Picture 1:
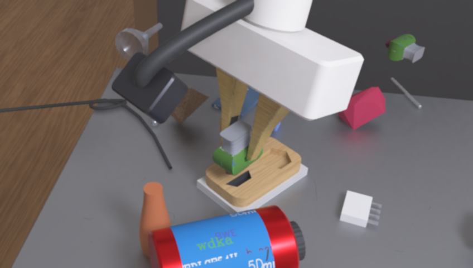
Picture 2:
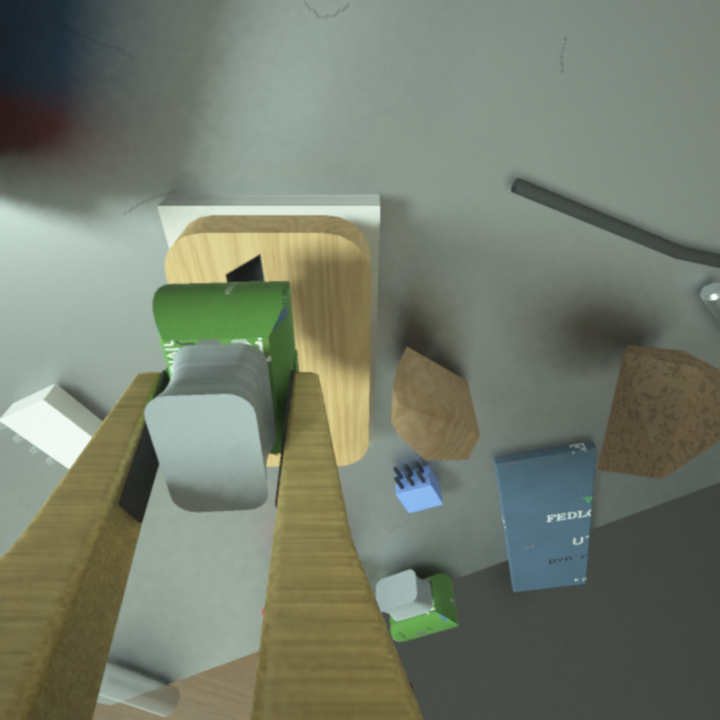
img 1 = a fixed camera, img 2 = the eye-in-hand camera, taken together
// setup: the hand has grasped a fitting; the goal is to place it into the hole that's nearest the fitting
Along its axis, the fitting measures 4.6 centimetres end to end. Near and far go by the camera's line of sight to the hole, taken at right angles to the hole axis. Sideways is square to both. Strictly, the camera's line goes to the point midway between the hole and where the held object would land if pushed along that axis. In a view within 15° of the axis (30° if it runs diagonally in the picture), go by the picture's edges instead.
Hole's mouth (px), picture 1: [240, 179]
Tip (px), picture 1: [239, 168]
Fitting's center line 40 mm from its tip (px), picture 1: [236, 136]
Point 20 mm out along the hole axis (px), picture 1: [242, 163]
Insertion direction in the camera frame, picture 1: [-0.05, 0.79, 0.61]
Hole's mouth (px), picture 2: [250, 305]
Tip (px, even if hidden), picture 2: [250, 330]
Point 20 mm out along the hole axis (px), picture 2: [234, 348]
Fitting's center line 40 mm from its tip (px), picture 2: [218, 433]
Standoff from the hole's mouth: 0.0121 m
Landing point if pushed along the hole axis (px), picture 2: [258, 305]
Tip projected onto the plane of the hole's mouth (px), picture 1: [238, 178]
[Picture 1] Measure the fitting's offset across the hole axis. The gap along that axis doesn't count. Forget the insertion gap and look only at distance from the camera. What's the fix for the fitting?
Move it toward the camera.
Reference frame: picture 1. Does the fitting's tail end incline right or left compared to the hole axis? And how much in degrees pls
Left, 7°
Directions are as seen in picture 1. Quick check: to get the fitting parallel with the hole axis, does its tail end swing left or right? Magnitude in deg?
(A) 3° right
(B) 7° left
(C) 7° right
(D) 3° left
C
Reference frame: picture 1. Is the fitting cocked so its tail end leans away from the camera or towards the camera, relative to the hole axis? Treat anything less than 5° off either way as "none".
none
